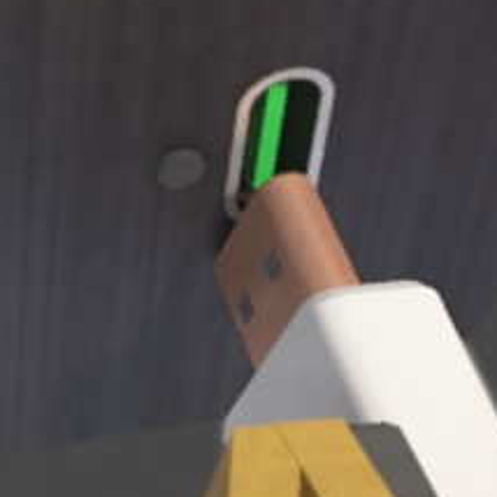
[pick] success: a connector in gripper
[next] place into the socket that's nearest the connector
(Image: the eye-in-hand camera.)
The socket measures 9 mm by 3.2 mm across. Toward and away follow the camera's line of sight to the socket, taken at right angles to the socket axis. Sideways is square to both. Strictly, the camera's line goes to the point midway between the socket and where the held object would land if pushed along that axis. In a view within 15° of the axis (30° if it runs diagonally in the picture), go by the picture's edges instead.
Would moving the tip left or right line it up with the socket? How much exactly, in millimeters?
right, 2.2 mm

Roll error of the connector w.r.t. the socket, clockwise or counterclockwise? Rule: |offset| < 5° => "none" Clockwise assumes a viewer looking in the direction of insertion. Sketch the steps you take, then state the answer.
Across its tip, its midline runs from (232, 224) to (285, 218)
Matched to the socket, that would run from (231, 226) to (286, 216)
So it's rolled about 9° clockwise
Answer: clockwise

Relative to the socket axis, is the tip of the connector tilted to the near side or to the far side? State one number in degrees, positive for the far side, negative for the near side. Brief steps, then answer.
If it were straight, the connector would be seen about 54° from end-on
It's seen about 63° from end-on
Its back end leans 63 - 54 = 9° to the far side, so its tip points to the near side
Answer: -9

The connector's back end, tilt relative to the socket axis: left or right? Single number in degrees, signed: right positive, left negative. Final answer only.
-4

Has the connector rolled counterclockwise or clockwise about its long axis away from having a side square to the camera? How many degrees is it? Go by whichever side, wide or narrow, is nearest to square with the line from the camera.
clockwise, 29°

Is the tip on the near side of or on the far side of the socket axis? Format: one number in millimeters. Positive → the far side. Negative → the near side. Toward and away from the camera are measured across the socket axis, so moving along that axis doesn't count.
3.2

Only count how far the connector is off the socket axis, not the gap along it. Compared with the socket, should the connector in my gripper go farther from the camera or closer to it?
It should go closer to the camera.

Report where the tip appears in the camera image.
(258, 221)

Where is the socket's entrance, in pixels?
(277, 148)

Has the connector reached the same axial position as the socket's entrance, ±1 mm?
yes

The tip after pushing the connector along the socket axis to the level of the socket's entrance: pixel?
(251, 208)

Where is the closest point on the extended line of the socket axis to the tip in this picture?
(284, 161)
